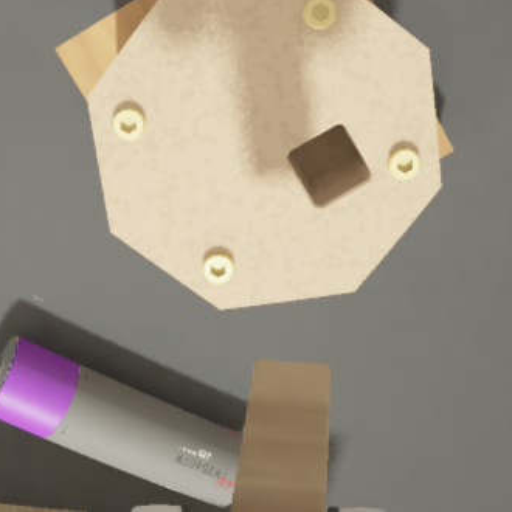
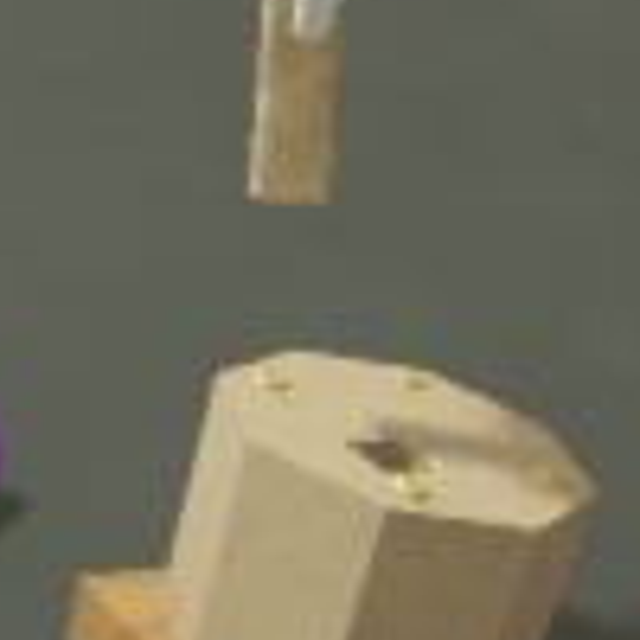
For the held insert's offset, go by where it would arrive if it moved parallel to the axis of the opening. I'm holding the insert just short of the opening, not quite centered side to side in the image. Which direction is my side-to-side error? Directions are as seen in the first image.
Leftward.
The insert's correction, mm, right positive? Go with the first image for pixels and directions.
14.6 mm
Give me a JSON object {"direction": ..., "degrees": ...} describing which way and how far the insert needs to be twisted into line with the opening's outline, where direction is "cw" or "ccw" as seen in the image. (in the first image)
{"direction": "ccw", "degrees": 32}
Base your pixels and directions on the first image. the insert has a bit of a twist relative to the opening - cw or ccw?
cw
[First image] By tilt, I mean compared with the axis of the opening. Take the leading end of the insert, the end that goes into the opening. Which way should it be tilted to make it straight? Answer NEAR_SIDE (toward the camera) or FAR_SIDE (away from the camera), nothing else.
FAR_SIDE
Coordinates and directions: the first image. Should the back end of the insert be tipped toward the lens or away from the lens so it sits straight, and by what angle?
Toward the lens, 7°
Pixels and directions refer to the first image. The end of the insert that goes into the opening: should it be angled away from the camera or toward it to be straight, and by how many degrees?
Away from the camera, 7°
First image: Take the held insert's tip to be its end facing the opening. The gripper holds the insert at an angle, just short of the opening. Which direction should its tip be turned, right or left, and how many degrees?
Left, 9 degrees
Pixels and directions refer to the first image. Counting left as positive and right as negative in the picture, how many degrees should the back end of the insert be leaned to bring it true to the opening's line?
-9°
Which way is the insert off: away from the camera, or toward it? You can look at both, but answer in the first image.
away
